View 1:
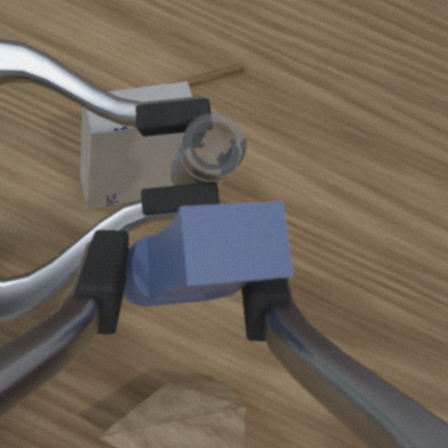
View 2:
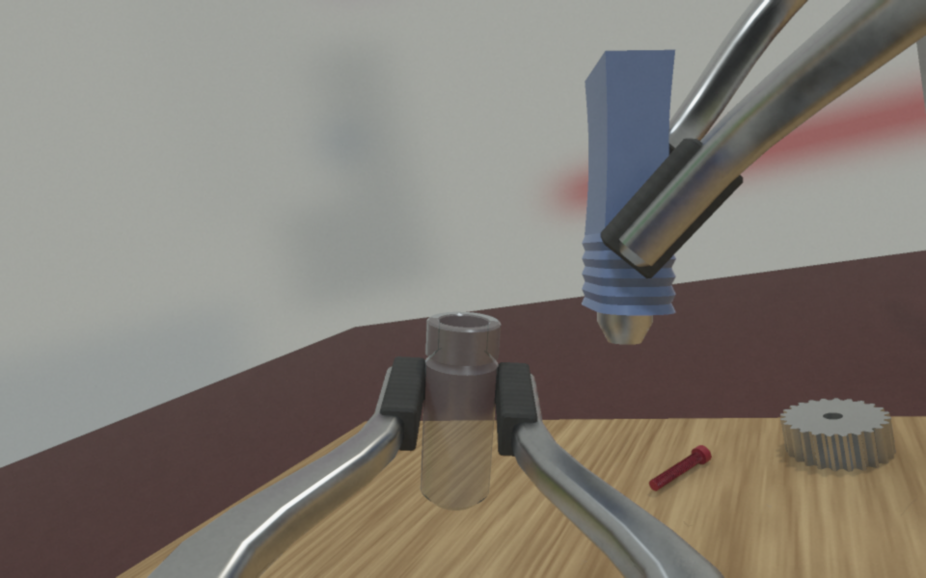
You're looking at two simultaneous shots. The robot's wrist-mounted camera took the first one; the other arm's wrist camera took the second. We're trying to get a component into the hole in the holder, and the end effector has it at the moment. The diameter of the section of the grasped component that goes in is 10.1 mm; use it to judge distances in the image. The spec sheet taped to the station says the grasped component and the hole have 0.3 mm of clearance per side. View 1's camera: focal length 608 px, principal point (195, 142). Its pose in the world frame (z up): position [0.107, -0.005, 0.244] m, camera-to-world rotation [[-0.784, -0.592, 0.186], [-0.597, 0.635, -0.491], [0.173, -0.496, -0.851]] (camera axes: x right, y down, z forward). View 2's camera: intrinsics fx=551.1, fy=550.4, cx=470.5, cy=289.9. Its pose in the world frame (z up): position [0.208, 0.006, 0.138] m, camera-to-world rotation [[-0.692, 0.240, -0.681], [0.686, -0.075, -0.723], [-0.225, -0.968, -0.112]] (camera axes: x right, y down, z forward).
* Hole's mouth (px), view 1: (215, 143)
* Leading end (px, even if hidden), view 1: (169, 275)
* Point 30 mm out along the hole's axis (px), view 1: (238, 108)
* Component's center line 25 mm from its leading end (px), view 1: (196, 262)
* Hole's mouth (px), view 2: (464, 320)
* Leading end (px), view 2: (624, 341)
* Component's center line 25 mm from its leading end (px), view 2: (625, 208)
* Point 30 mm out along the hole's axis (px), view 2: (471, 176)
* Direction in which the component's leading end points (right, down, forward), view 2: [0.01, 1.00, 0.07]
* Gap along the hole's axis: 1 mm
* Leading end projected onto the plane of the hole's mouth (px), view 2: (623, 347)
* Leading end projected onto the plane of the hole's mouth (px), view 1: (169, 275)
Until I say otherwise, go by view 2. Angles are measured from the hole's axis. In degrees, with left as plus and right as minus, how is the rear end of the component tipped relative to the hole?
+5°
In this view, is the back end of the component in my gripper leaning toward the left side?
Yes
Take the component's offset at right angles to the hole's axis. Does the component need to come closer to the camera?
No.
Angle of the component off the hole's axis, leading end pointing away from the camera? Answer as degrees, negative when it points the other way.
-7
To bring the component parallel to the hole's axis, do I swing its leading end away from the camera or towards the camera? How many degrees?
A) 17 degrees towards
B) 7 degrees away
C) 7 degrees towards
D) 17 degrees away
B
